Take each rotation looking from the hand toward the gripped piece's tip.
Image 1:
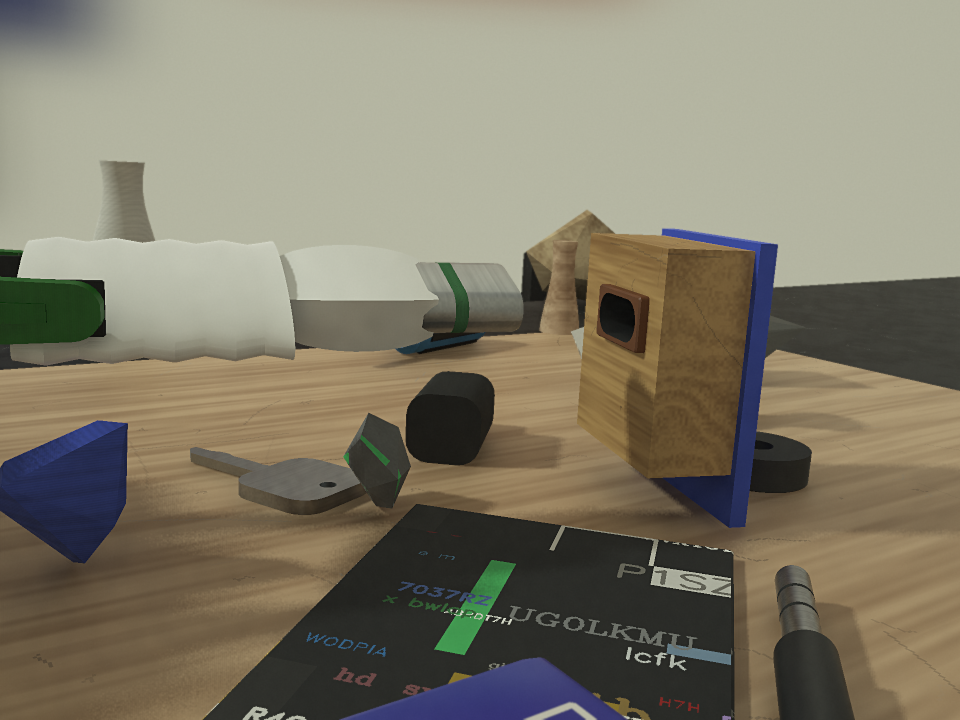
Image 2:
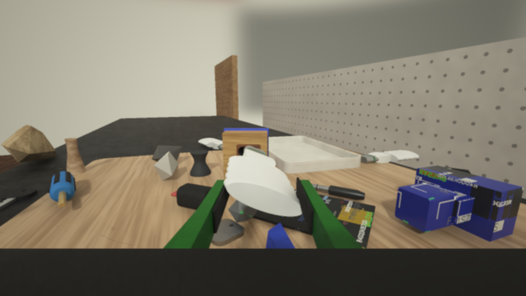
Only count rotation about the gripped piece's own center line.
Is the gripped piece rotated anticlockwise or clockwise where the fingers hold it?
Clockwise
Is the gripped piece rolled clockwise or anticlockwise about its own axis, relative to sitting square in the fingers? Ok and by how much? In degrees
Clockwise, 22°
